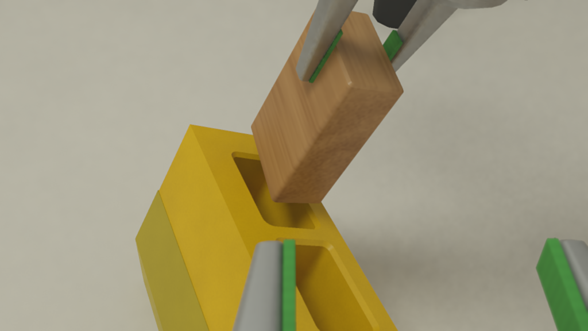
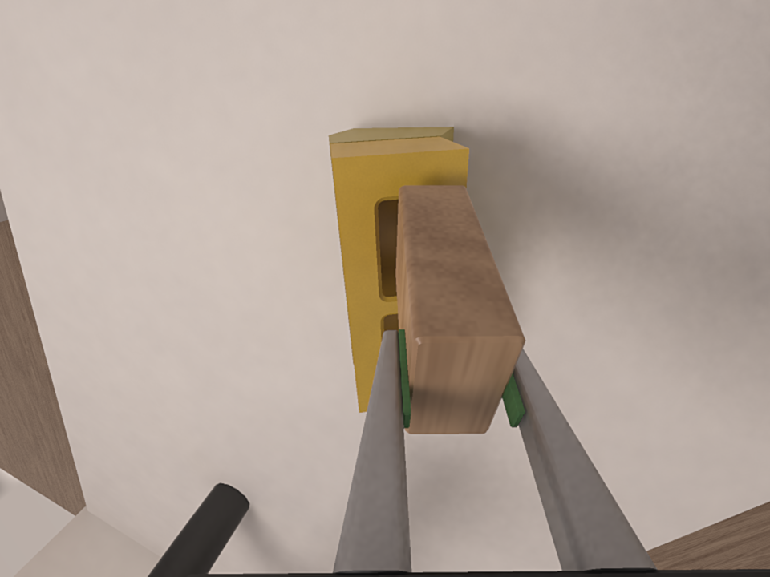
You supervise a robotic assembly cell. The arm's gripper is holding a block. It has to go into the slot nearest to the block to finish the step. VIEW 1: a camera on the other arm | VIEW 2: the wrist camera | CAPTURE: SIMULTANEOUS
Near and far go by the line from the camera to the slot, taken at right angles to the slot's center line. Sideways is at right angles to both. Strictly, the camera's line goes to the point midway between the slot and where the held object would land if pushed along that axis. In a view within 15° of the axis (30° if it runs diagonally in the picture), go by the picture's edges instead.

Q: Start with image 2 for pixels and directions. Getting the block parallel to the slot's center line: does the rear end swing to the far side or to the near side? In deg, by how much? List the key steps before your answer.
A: Leading end at (427, 235)
50 mm back along its center line: (445, 331)
If it were straight, that would be at (473, 299)
The difference has a component of 18.0 px to the far side
At about 2.83 px/mm, that's 18.0 / 2.83 = 6.4 mm
Its rear end leans asin(6.4 / 50) = 7° that way, so its leading end points to the near side
So: 7 deg to the near side
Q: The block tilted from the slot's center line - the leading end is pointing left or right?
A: Right
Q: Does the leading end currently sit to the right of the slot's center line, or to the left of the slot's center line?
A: Right
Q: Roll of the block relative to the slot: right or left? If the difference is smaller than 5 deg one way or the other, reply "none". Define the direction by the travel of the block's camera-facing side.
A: none
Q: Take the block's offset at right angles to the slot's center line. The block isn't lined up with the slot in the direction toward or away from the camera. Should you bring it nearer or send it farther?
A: Farther
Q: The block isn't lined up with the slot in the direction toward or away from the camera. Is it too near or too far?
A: Too near
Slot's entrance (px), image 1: (275, 189)
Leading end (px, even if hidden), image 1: (284, 164)
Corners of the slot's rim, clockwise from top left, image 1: (233, 153), (281, 160), (319, 227), (268, 222)
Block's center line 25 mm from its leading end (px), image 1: (308, 127)
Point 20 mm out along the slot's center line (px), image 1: (295, 153)
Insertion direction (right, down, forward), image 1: [-0.45, 0.76, 0.48]
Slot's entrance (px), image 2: (410, 251)
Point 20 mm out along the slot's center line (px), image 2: (421, 272)
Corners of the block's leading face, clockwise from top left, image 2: (401, 186), (463, 186), (449, 274), (397, 274)
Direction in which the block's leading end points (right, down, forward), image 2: [-0.01, -0.67, 0.74]
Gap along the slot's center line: 7.0 mm
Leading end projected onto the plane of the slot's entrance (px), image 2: (423, 229)
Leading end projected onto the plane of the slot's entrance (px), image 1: (277, 176)
